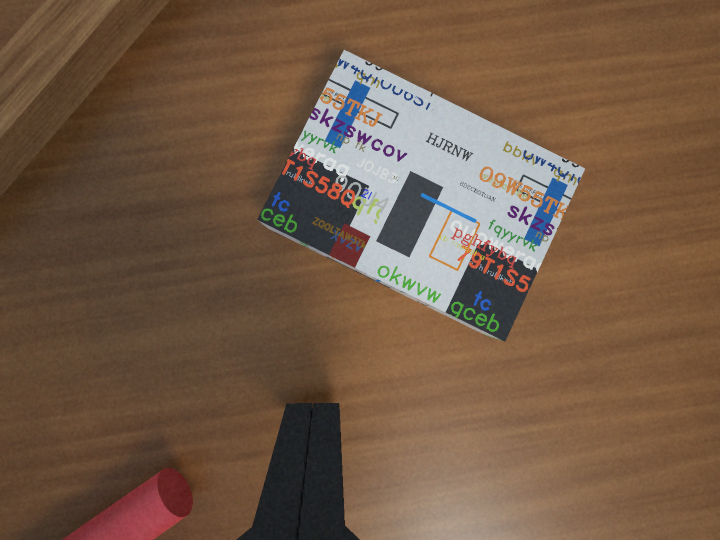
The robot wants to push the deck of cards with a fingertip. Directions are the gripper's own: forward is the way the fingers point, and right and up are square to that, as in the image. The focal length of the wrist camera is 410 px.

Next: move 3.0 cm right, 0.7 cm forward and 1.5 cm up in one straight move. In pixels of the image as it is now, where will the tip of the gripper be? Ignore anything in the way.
(404, 364)

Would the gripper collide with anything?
No.
